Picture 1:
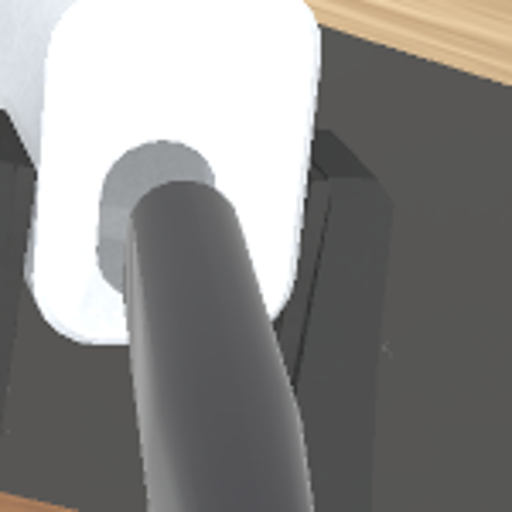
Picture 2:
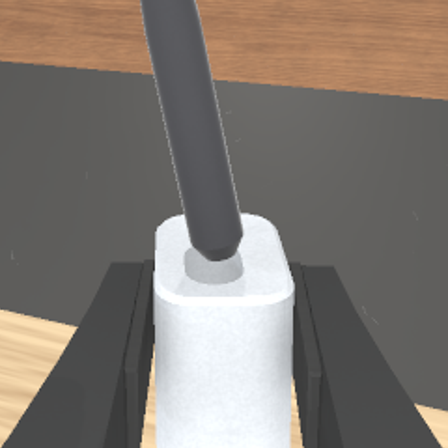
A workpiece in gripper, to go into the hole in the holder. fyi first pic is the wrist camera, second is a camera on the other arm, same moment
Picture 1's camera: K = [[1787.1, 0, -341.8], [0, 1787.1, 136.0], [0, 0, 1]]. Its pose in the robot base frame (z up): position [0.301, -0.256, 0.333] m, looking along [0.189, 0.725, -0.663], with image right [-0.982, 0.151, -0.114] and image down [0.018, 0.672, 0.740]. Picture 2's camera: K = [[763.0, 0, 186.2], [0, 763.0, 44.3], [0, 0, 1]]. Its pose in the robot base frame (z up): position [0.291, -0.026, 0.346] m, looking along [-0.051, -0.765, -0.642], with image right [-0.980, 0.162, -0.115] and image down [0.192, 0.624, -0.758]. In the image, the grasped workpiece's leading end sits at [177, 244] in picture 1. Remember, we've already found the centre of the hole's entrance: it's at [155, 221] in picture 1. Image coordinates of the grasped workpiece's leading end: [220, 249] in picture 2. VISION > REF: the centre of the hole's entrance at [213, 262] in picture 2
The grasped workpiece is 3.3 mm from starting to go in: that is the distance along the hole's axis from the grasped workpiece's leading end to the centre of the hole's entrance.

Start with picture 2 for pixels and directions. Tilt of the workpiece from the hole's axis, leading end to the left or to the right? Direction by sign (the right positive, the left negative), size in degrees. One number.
11

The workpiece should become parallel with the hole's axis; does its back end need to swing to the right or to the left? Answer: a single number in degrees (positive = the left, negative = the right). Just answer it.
-11

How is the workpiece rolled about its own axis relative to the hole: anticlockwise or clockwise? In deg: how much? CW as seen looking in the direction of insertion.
Clockwise, 1°

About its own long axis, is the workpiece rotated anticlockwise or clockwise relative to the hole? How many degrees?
Clockwise, 1°

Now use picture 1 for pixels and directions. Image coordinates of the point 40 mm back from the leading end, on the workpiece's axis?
[216, 432]

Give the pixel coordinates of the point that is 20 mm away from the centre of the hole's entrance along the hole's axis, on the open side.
[215, 306]

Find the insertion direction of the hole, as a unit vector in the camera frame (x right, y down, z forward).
[0.00, -0.33, 0.94]

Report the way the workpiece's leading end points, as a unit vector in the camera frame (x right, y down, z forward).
[0.19, -0.31, 0.93]

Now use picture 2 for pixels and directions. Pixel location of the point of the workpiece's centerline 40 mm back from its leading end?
[178, 52]

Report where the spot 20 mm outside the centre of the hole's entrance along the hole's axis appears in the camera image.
[213, 166]

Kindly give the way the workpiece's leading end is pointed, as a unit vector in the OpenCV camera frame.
[0.20, 0.96, 0.18]

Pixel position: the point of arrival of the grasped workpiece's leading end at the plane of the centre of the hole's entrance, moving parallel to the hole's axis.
[220, 265]

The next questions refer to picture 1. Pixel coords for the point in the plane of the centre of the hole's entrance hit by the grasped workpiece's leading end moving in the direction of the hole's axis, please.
[168, 231]

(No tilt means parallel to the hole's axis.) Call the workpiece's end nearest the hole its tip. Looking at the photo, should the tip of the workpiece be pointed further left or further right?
It should be pointed further left.
